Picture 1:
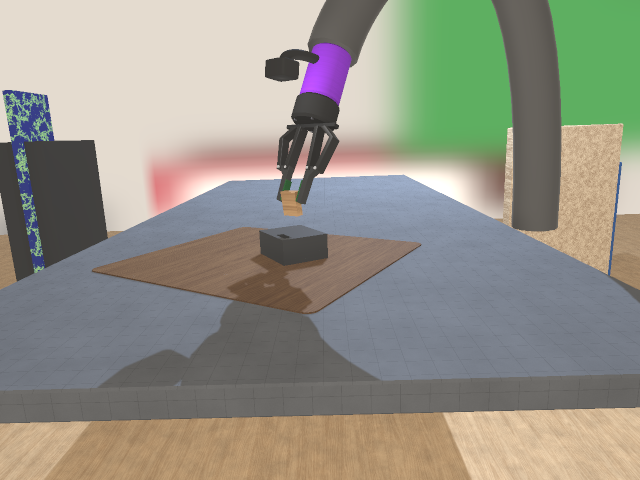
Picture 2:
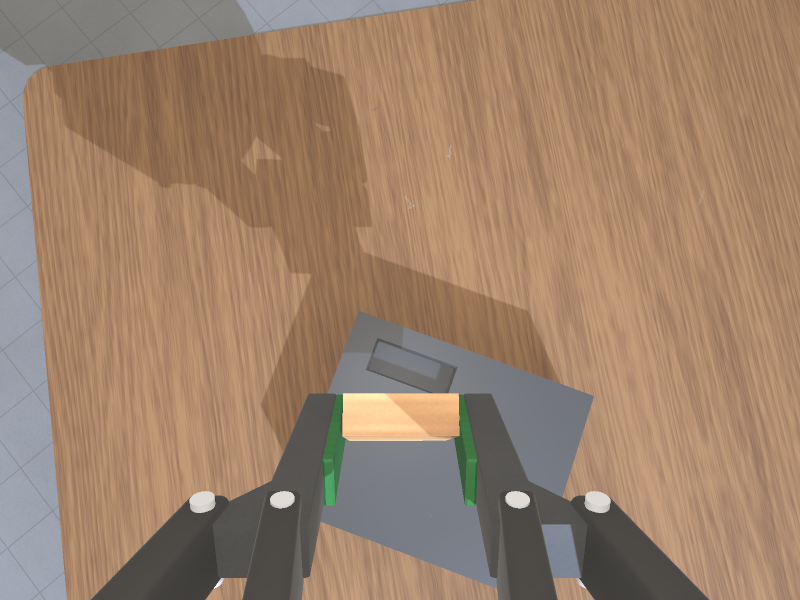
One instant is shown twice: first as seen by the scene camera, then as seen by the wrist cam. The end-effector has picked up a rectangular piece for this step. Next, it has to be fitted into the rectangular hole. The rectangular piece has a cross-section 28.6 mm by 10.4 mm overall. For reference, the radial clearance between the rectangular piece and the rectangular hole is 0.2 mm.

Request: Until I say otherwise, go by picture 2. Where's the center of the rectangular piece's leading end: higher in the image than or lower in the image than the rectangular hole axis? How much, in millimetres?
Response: Lower, 17.4 mm
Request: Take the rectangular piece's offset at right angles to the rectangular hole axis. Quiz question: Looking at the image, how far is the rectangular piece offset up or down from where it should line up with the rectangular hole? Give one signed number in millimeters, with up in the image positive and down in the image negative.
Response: -17.4 mm
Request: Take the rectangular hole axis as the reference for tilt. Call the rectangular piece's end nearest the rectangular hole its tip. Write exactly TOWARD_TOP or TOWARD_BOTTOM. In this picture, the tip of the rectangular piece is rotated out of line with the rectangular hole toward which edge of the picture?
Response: TOWARD_BOTTOM
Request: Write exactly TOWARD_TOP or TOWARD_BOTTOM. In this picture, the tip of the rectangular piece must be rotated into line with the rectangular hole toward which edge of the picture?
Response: TOWARD_TOP
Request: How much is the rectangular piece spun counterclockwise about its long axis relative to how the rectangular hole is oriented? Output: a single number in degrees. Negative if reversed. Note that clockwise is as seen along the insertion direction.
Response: +20
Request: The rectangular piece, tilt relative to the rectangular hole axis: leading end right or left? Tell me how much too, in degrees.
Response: Left, 1°
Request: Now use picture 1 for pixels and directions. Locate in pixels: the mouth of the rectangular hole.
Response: (283, 236)
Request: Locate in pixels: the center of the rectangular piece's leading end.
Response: (293, 214)
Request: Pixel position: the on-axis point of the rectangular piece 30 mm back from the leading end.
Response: (290, 195)
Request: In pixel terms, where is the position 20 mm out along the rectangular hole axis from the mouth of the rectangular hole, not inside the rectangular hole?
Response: (282, 222)
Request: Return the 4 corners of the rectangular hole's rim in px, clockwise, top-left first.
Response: (276, 234), (282, 234), (291, 237), (284, 238)
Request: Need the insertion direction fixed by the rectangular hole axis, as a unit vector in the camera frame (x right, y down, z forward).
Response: [0.04, 0.98, 0.22]
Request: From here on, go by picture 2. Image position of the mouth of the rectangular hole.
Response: (411, 368)
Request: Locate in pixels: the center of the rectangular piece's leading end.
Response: (397, 423)
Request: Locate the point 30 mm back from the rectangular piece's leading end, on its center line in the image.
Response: (400, 416)
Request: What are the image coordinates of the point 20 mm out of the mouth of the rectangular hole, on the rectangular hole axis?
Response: (413, 366)
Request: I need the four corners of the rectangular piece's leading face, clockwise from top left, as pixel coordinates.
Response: (350, 405), (444, 405), (445, 440), (349, 440)
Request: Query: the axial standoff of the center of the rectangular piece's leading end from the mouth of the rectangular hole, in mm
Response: 29.1 mm
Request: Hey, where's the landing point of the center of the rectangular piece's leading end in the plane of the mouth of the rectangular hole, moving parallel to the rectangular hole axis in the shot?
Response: (397, 418)
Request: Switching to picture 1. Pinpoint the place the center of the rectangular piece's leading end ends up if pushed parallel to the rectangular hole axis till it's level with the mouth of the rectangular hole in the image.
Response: (294, 234)
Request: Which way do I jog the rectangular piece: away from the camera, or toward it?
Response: toward
